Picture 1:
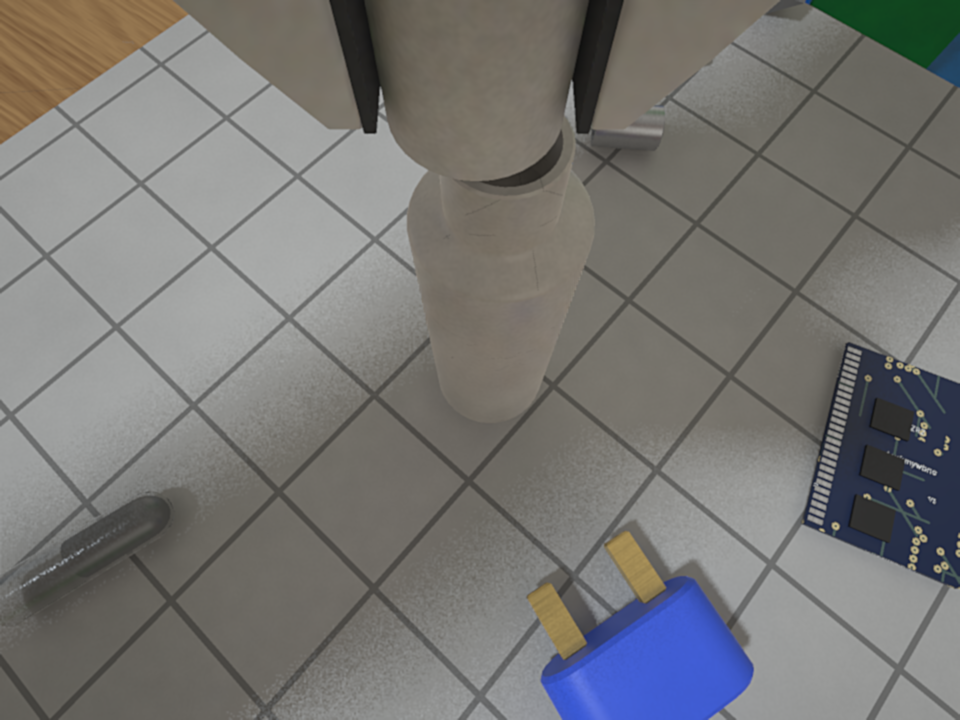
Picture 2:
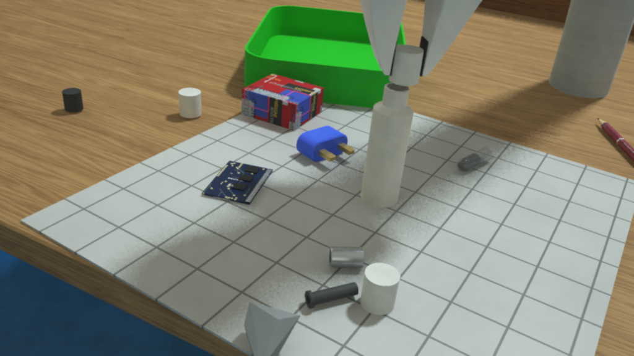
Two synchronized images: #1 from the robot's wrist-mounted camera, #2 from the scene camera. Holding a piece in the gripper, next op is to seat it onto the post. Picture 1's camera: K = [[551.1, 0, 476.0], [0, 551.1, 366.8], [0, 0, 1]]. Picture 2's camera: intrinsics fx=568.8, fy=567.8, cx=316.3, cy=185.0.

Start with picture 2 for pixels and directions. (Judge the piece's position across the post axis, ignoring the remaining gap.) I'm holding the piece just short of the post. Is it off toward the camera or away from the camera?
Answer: It's off away from the camera.
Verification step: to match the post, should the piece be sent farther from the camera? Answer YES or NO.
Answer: NO
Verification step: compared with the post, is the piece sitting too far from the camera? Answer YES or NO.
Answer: YES
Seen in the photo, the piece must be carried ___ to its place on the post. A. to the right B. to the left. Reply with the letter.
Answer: B
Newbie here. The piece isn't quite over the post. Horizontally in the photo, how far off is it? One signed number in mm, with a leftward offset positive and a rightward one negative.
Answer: -3.7 mm
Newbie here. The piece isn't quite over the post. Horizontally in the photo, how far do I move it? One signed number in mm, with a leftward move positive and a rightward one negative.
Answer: +3.7 mm
